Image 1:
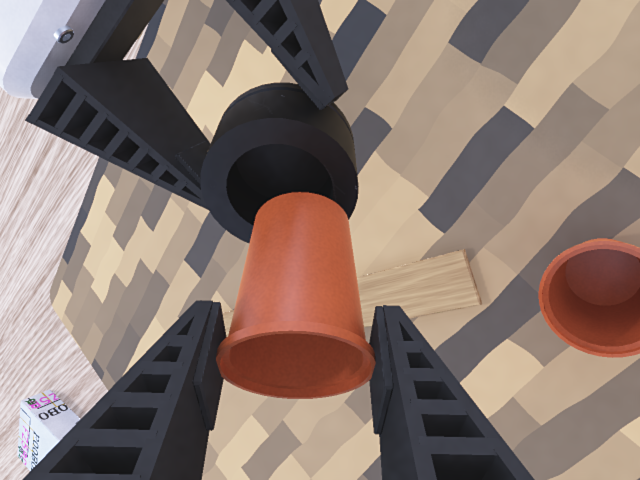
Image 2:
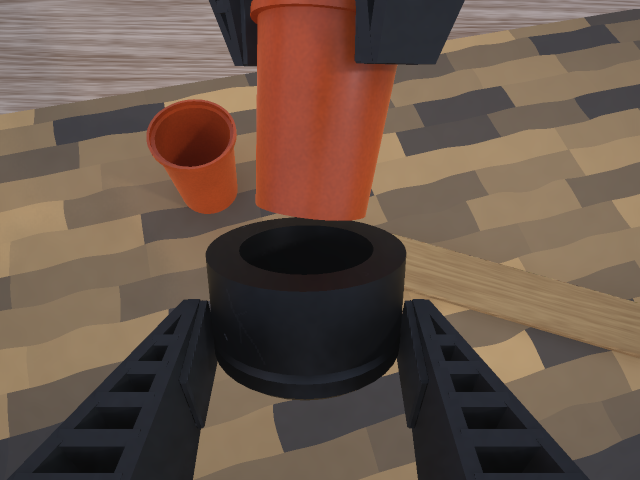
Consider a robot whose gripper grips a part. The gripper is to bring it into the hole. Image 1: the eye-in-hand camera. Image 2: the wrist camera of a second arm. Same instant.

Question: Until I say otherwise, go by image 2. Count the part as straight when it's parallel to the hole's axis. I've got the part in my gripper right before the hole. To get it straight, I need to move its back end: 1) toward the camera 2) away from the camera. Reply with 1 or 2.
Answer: 1
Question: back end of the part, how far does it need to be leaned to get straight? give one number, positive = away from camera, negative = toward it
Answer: -7°
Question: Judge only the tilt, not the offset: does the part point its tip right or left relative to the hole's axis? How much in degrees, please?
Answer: 7° left
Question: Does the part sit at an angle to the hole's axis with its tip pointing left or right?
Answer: Left
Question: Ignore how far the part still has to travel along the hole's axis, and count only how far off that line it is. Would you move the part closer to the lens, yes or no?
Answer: Yes
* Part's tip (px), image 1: (302, 226)
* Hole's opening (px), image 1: (279, 191)
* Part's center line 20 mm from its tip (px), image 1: (299, 289)
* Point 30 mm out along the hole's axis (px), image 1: (269, 271)
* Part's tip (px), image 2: (311, 208)
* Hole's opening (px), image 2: (306, 246)
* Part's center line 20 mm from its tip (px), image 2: (321, 117)
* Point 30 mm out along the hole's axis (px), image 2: (304, 97)
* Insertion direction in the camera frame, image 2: [0.00, 0.94, 0.35]
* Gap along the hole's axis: 5.7 mm
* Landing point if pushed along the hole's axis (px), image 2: (311, 232)
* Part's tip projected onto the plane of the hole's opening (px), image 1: (302, 213)
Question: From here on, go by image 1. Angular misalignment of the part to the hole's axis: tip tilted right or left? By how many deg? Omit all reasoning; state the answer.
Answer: 1° left
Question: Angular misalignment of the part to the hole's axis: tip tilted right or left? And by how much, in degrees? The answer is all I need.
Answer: 1° left
